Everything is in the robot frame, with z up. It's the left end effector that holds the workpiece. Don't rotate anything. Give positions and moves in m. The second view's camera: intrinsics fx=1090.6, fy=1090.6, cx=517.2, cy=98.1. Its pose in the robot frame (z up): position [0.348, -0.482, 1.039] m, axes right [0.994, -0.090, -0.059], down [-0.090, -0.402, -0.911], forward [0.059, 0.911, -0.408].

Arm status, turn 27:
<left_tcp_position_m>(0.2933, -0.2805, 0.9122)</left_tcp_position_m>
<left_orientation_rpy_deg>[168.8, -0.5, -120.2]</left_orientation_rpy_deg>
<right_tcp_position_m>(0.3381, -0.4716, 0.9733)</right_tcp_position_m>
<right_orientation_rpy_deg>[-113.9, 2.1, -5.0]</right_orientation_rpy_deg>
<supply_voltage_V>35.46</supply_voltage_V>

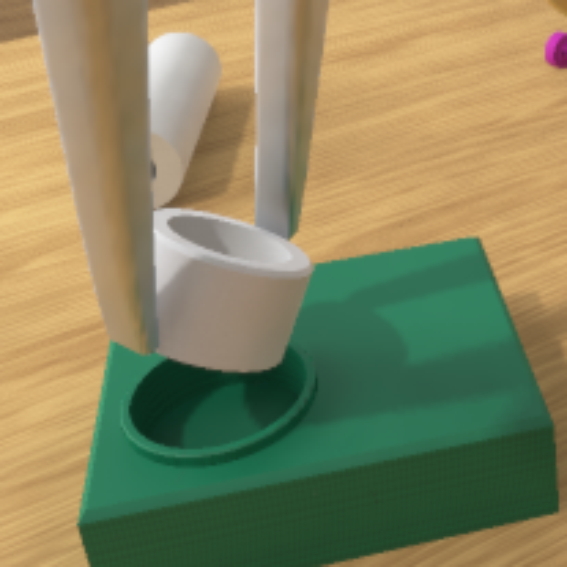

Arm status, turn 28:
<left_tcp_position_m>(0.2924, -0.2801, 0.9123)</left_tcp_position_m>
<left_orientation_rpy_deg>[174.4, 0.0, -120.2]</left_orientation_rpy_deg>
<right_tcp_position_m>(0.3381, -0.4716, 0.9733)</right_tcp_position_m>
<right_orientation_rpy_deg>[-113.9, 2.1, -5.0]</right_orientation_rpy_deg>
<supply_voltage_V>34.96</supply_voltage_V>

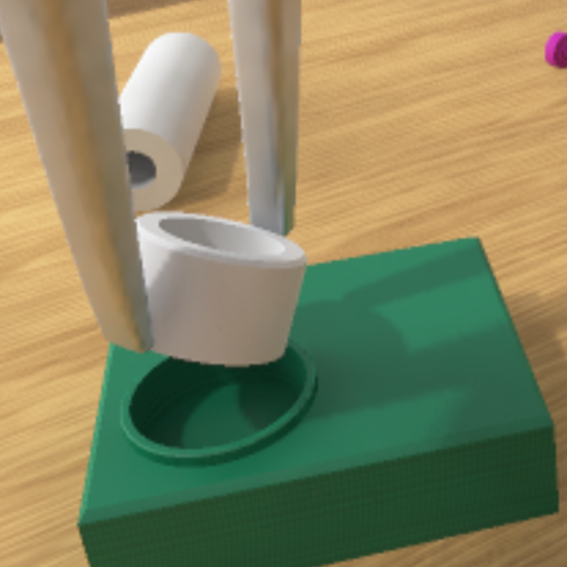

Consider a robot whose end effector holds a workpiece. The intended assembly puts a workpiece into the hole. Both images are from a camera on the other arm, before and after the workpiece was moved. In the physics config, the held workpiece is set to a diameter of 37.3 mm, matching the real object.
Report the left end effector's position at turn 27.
(0.2933, -0.2805, 0.9122)
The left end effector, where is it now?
(0.2924, -0.2801, 0.9123)
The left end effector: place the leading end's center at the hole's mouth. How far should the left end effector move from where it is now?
(0.0023, -0.0013, -0.0140)
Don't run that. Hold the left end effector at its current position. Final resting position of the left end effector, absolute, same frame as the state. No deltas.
(0.2924, -0.2801, 0.9123)
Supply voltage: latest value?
34.96 V
